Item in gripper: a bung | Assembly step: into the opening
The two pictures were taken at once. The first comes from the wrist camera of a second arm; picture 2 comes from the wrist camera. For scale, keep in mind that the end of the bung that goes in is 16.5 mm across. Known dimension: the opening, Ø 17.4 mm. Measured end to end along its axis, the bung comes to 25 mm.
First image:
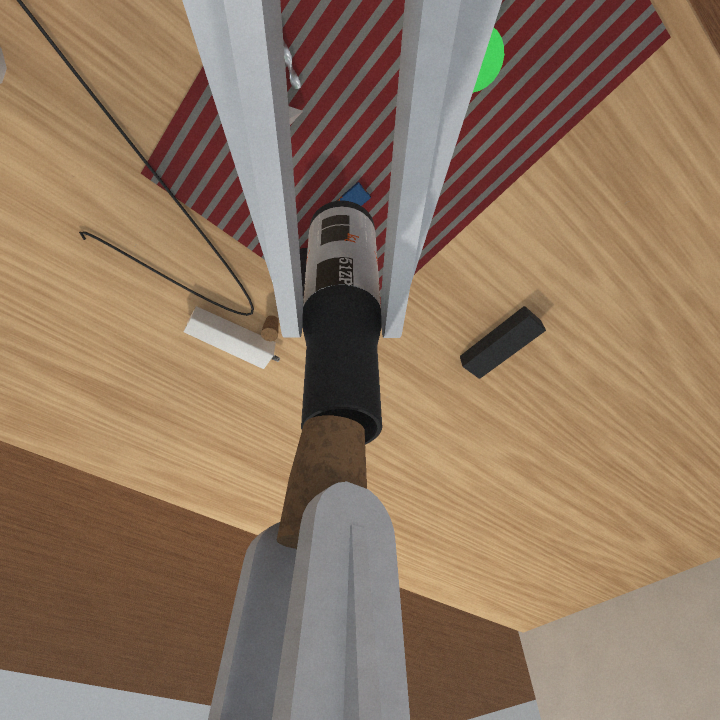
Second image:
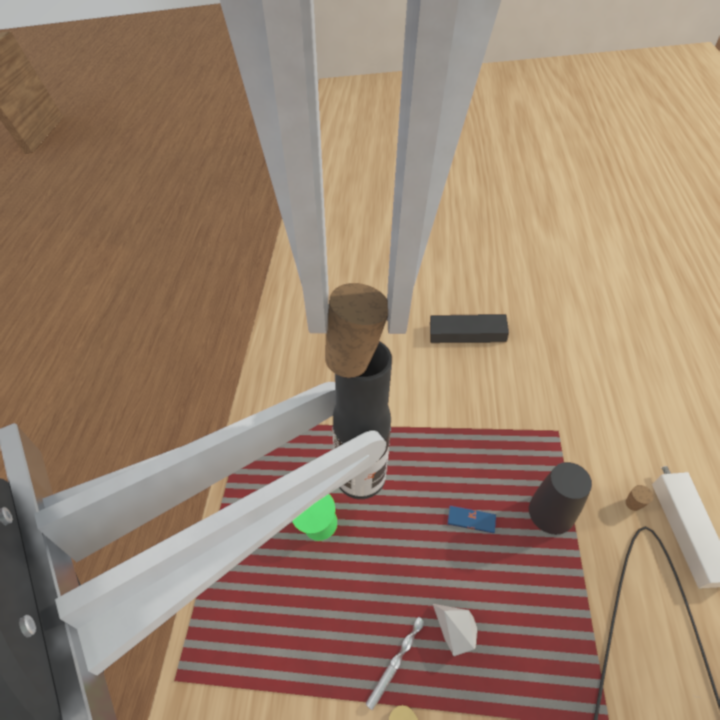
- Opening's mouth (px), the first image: (341, 429)
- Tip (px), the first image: (334, 429)
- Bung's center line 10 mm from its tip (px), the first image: (329, 472)
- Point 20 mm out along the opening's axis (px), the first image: (341, 508)
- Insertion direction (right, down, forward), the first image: [-0.02, -0.76, 0.65]
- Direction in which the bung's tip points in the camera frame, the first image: [0.07, -0.84, 0.54]
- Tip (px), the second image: (346, 360)
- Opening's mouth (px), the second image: (363, 357)
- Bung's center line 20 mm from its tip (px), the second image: (357, 315)
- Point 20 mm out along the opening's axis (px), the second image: (364, 313)
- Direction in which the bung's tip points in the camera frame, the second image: [-0.18, 0.66, 0.73]
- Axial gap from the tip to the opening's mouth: 5 mm
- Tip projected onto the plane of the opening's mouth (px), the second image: (346, 370)
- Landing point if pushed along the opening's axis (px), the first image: (334, 410)
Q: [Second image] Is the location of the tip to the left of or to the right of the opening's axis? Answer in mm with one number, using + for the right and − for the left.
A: -6
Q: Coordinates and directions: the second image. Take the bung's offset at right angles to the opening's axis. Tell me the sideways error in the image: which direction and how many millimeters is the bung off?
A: Left, 6 mm
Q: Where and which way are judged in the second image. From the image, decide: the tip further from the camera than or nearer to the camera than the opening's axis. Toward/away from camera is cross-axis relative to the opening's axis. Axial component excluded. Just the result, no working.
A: Nearer
